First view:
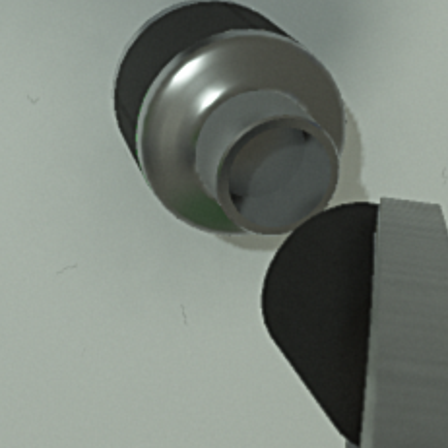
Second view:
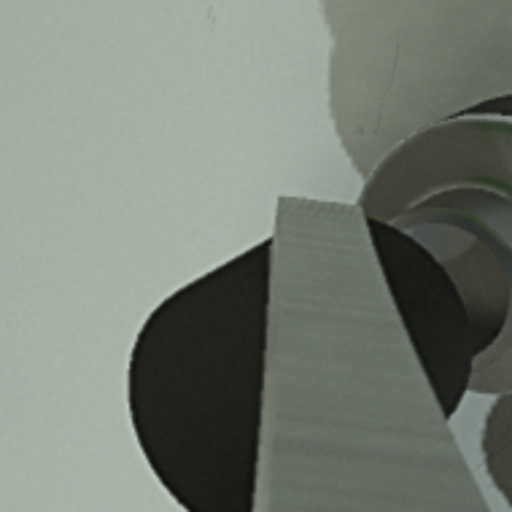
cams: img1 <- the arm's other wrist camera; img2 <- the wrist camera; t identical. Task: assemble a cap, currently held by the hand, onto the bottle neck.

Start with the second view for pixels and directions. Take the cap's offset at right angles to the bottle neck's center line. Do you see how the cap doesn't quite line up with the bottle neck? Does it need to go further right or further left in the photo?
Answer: It needs to go further left.
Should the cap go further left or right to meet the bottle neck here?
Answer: left
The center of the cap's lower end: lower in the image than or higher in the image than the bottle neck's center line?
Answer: higher
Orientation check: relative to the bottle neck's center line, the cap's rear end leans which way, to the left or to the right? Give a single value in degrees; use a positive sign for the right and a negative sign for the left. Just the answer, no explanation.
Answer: -2
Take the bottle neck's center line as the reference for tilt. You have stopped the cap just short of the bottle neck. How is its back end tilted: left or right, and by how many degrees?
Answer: Left, 2°
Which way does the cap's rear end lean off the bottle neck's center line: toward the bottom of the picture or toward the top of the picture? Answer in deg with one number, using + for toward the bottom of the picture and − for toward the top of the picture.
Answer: +3
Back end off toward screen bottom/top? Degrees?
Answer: Toward screen bottom, 3°
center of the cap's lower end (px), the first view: (347, 286)
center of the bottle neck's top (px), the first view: (280, 178)
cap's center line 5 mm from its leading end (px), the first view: (358, 298)
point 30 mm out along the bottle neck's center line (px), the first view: (332, 239)
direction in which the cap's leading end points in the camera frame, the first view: [-0.43, -0.39, 0.82]
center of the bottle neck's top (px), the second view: (438, 293)
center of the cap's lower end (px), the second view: (352, 335)
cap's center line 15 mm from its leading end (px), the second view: (302, 376)
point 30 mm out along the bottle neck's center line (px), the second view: (369, 349)
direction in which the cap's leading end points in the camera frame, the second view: [0.45, -0.28, 0.85]
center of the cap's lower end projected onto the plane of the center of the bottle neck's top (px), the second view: (445, 264)
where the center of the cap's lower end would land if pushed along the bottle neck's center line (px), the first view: (277, 199)
